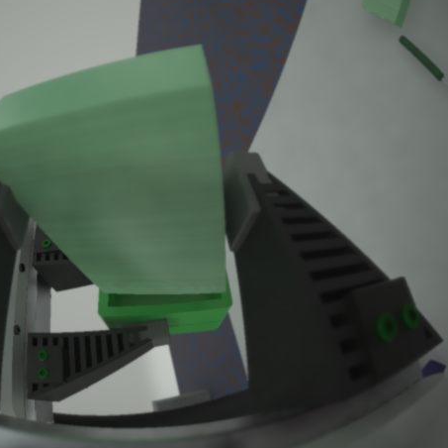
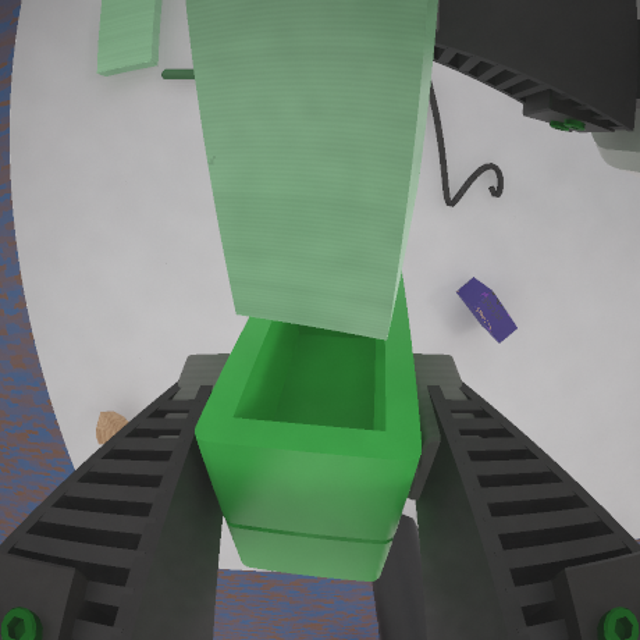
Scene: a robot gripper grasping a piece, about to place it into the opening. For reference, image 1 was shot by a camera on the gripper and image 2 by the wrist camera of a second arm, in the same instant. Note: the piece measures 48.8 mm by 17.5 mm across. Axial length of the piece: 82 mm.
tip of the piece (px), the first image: [163, 274]
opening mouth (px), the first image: [163, 283]
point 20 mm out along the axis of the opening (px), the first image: [163, 263]
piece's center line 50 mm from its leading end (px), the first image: [125, 194]
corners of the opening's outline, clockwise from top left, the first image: [109, 267], [215, 260], [222, 298], [107, 306]
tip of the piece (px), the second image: [352, 227]
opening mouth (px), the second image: [328, 321]
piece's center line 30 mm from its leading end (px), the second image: [359, 34]
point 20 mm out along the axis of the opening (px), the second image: [330, 213]
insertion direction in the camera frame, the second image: [0.00, 0.71, 0.71]
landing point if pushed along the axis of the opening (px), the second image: [347, 323]
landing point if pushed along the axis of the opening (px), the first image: [164, 290]
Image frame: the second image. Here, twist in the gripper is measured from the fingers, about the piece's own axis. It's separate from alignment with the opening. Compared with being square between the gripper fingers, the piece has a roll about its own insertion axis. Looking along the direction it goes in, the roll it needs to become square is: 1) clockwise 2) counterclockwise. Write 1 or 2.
2
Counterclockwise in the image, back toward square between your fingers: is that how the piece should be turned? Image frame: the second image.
Yes
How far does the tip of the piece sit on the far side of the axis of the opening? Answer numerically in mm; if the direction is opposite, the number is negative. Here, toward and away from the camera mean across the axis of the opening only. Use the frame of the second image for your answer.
-0.3
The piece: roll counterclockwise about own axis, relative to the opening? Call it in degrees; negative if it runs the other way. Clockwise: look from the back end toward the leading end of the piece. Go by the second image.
-8.2
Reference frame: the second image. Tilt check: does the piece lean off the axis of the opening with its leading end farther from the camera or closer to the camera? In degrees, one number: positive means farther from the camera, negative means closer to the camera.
10.6
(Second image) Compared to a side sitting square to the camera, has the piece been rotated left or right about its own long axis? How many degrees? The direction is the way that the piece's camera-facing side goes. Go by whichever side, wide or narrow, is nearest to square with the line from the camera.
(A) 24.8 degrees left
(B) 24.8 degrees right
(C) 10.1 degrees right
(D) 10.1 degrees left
D
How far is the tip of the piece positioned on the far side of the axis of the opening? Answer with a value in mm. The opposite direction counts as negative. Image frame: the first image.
-3.5
